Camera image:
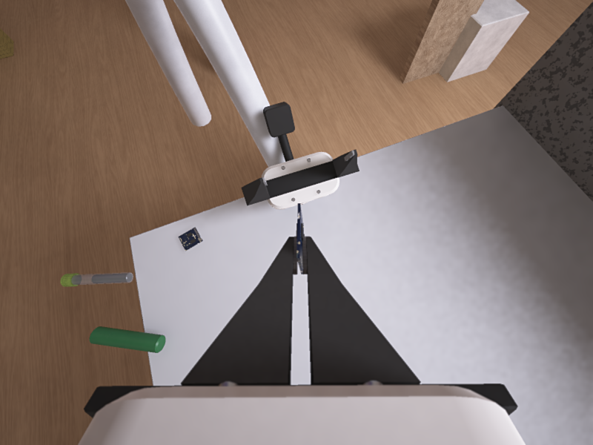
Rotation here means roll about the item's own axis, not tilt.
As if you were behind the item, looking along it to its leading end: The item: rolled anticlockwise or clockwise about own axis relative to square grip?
anticlockwise

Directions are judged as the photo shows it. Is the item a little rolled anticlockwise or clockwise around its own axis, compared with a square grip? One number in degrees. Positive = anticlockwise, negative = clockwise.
4
